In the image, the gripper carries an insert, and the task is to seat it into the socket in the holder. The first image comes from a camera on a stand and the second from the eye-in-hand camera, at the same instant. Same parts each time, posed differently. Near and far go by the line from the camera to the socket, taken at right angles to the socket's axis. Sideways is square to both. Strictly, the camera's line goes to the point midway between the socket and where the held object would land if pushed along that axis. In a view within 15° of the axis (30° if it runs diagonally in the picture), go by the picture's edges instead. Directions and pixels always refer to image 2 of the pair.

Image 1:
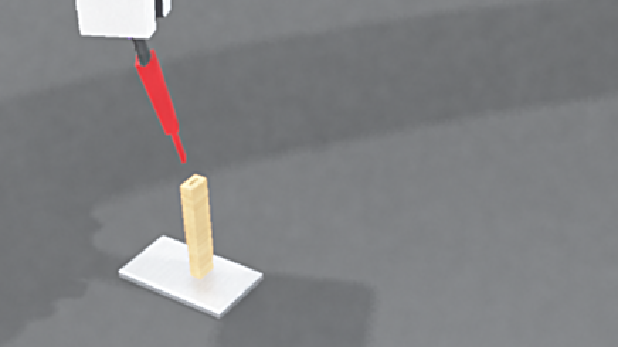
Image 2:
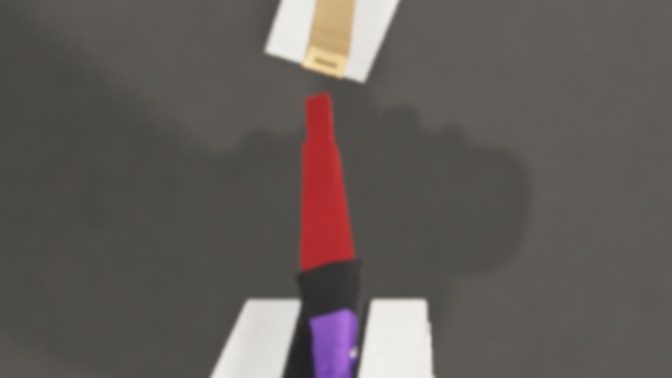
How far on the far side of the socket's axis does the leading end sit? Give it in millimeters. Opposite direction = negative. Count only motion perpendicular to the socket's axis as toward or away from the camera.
3.4
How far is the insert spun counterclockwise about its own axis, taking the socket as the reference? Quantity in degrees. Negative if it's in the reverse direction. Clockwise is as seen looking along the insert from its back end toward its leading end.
38
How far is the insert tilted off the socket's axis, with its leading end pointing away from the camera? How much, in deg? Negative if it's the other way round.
-10

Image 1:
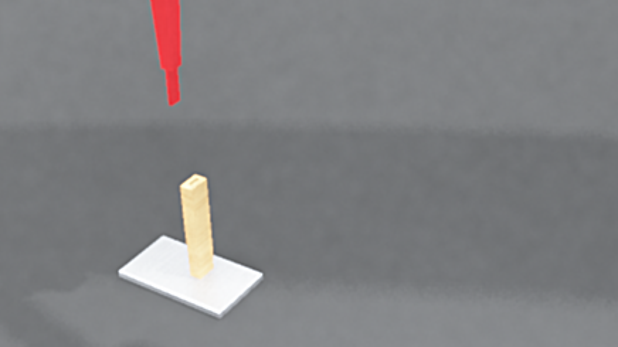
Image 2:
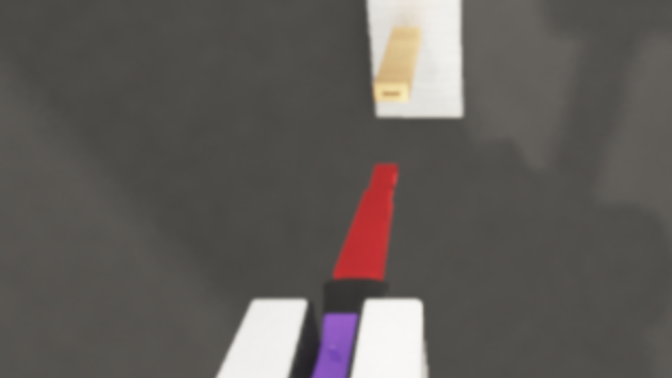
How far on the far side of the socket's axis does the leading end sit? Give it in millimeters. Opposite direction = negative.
1.9
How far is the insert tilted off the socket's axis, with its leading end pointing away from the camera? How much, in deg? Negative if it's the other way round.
1

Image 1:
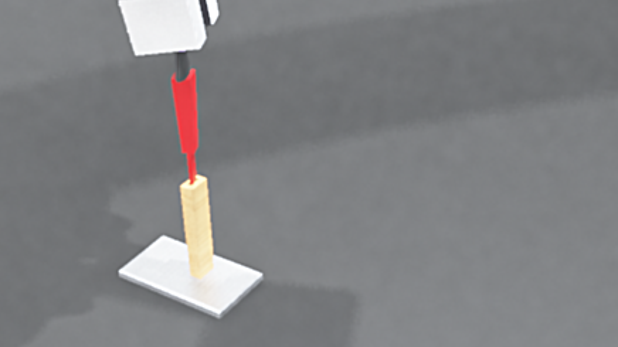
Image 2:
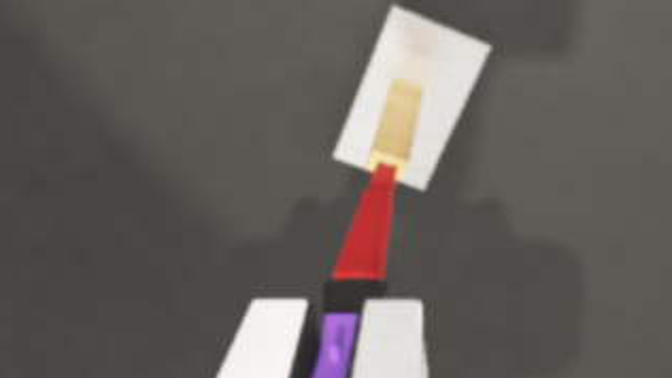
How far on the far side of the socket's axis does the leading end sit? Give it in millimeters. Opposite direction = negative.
0.0
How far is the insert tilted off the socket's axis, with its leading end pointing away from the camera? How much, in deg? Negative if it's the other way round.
0

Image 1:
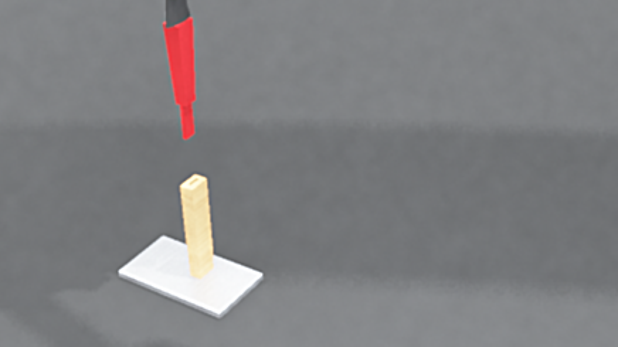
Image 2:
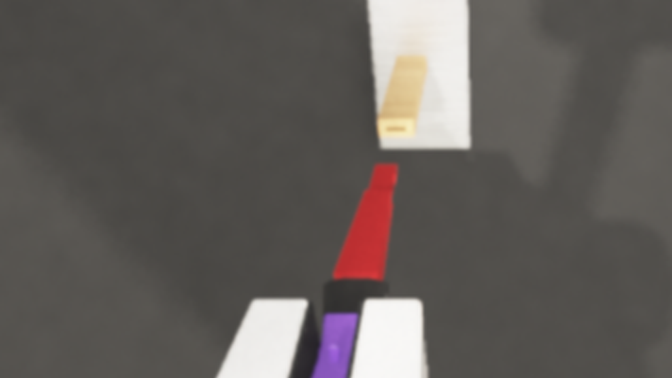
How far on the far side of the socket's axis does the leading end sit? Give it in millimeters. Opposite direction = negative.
0.0
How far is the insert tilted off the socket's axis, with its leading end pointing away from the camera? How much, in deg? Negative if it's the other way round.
0

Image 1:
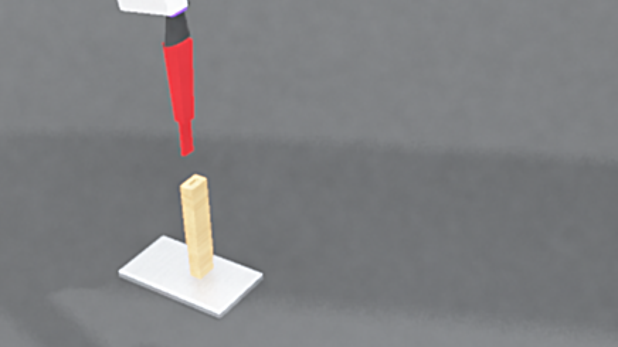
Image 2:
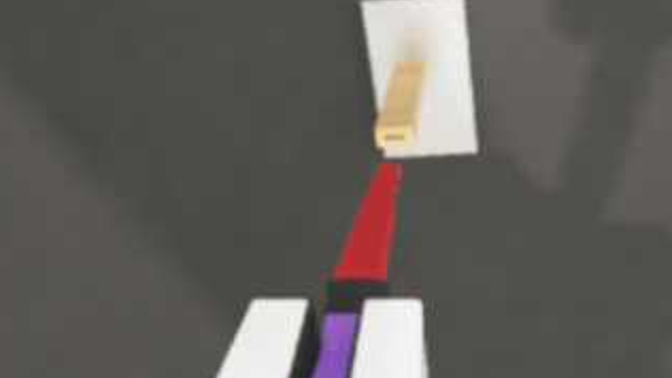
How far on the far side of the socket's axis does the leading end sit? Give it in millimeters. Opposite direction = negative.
1.3
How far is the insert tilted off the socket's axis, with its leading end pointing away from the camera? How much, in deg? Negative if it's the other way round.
0

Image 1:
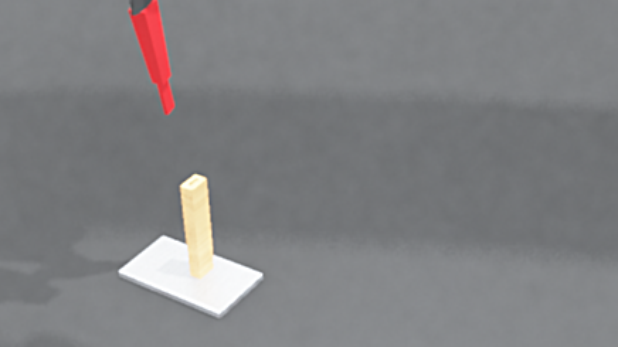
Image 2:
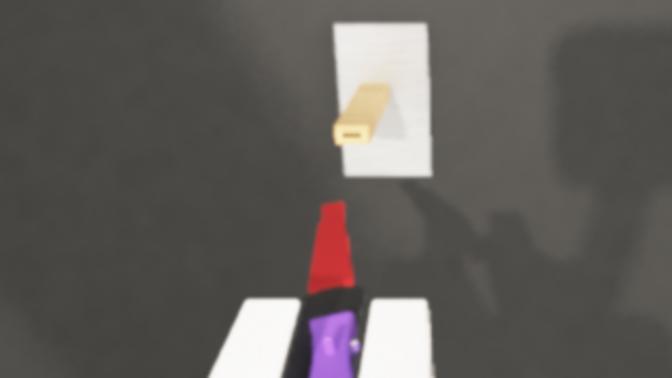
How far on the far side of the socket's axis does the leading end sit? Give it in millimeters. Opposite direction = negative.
7.0
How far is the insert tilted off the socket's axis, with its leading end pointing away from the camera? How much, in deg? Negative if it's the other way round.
6
